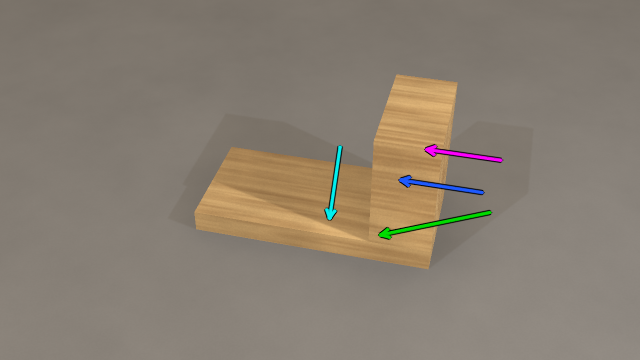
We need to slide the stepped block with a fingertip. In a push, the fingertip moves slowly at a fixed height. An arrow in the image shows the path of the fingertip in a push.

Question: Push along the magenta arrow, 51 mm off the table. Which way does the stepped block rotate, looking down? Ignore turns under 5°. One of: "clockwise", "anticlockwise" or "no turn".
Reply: no turn
